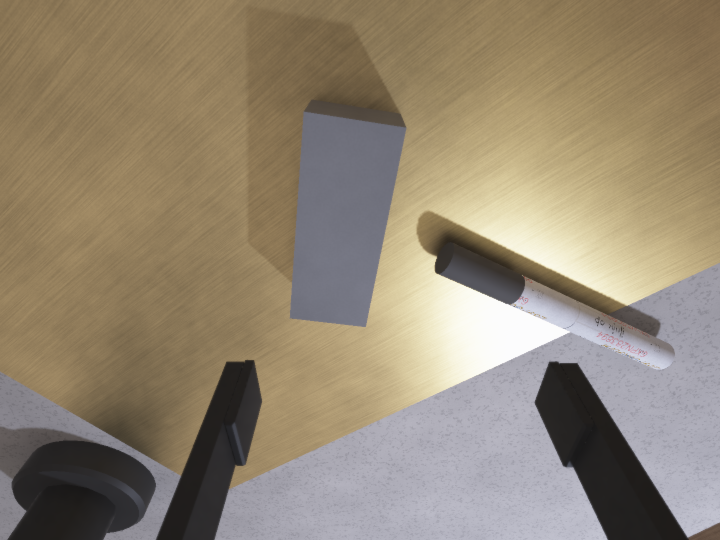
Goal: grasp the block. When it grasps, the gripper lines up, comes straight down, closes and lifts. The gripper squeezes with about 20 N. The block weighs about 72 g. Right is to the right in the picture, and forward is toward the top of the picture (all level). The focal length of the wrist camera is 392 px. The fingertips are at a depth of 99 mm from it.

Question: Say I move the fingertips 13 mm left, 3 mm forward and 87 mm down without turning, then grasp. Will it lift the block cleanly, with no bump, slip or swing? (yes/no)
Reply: yes

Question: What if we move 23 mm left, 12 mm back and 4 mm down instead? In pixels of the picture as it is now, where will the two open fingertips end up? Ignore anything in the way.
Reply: [184, 398] and [439, 400]

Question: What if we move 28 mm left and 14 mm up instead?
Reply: [118, 428] and [438, 430]

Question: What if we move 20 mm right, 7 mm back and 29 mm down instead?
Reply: [342, 325] and [562, 326]

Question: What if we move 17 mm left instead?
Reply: [193, 380] and [474, 381]
